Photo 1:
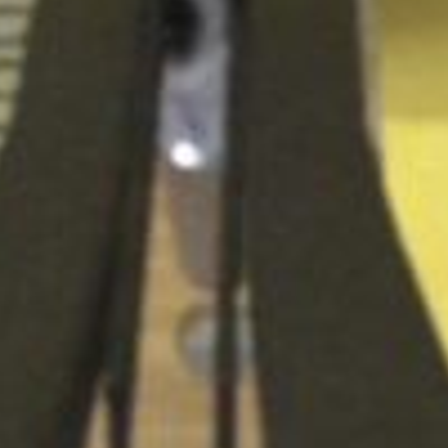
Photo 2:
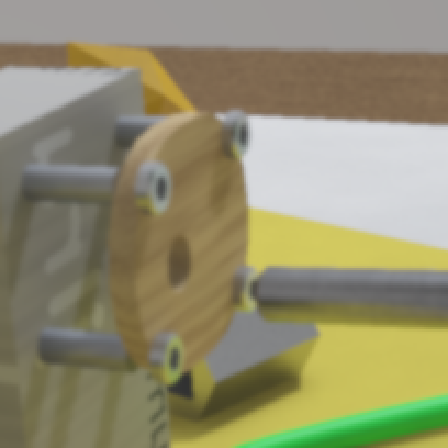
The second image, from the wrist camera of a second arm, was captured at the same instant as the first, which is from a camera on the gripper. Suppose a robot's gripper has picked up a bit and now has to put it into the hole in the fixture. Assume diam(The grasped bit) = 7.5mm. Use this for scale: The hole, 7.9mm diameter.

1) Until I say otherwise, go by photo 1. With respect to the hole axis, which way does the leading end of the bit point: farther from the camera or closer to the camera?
farther
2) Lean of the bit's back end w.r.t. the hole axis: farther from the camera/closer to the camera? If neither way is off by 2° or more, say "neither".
closer
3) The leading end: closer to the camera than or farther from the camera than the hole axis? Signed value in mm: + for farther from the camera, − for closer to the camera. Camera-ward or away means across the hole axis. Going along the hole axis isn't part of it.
3.3
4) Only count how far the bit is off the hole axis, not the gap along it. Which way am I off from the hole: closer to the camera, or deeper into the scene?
Deeper into the scene.
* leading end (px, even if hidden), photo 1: (219,250)
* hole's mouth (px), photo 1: (219,337)
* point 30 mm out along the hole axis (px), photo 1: (207,207)
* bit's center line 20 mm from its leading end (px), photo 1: (210,166)
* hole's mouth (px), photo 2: (179,263)
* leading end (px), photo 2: (263,293)
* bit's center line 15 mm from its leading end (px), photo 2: (374,297)
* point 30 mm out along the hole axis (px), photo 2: (398,279)
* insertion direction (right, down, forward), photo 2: [-0.85, -0.04, 0.52]
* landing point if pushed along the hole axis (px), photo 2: (180,287)
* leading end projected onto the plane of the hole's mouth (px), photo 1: (223,299)
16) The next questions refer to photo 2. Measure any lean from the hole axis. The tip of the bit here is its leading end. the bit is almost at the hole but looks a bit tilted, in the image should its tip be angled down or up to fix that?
its tip should be angled up.
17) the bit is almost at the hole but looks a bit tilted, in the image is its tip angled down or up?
its tip is angled down.
